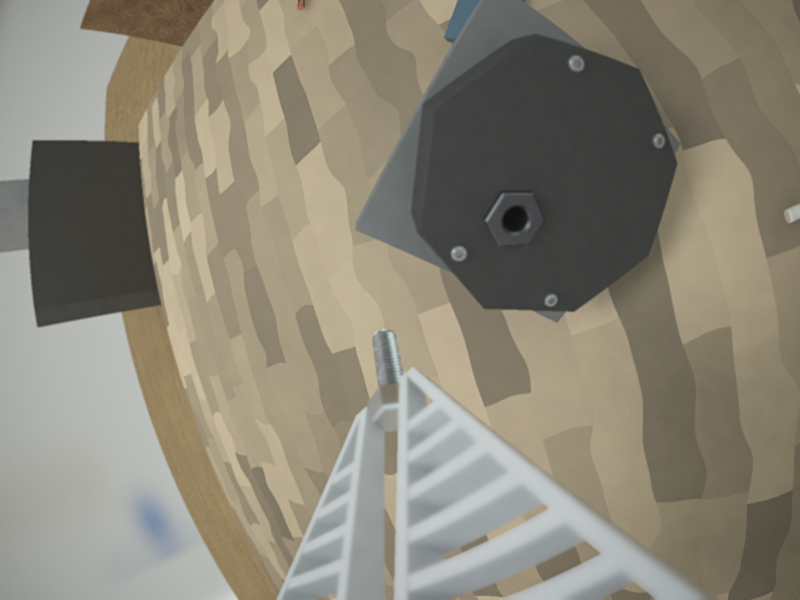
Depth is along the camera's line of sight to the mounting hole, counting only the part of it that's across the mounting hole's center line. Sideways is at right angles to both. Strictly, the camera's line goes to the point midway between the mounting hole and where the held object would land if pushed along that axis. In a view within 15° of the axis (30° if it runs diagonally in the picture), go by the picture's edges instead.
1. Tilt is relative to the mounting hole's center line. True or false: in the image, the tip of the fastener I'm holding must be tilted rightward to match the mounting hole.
True
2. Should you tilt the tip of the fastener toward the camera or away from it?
away
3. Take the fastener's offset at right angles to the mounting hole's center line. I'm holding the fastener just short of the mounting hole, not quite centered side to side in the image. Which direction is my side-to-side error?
Leftward.
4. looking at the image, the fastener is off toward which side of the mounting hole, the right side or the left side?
the left side
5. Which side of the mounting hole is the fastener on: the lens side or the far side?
the far side
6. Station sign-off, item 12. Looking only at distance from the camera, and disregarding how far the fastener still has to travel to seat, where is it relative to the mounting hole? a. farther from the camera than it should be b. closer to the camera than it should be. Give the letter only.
a
